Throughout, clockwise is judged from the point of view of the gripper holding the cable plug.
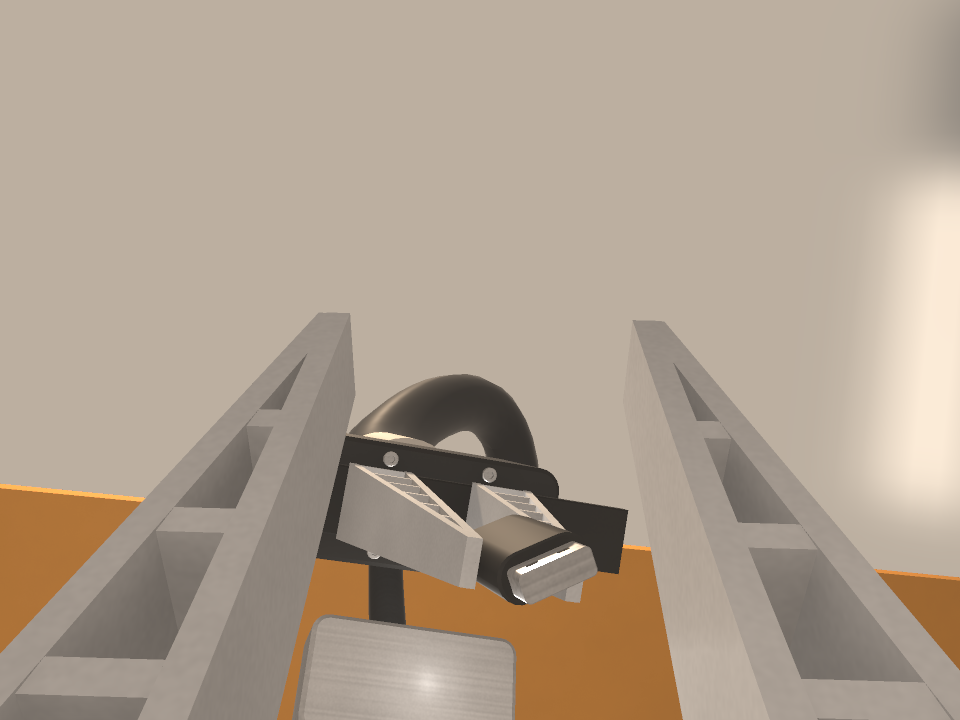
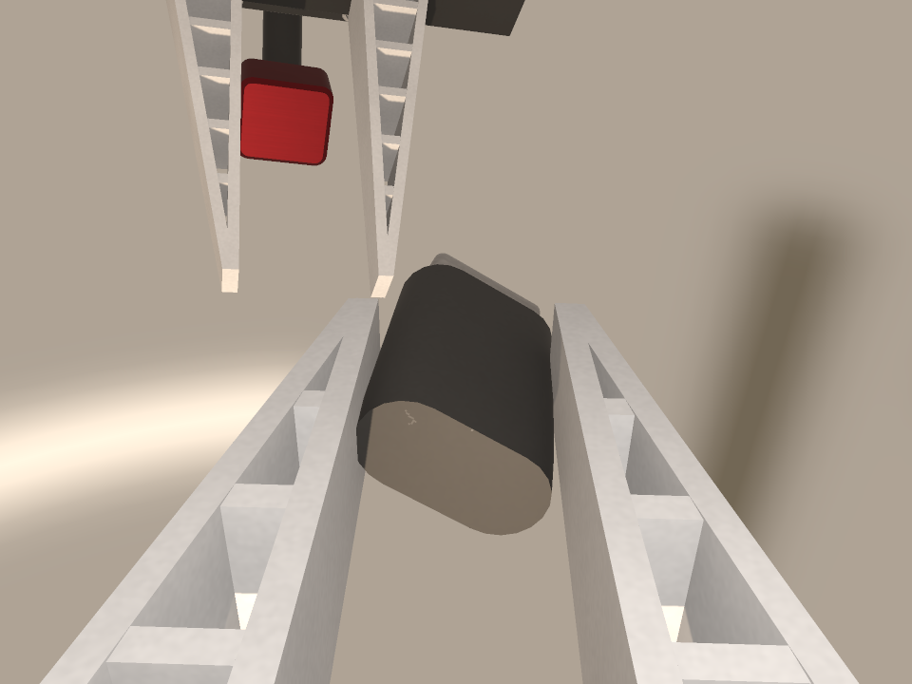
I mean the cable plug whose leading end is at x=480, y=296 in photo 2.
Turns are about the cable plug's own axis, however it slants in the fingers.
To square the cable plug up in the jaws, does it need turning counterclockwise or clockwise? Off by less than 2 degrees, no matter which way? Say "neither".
Counterclockwise
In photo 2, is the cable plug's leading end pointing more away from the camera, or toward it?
Away
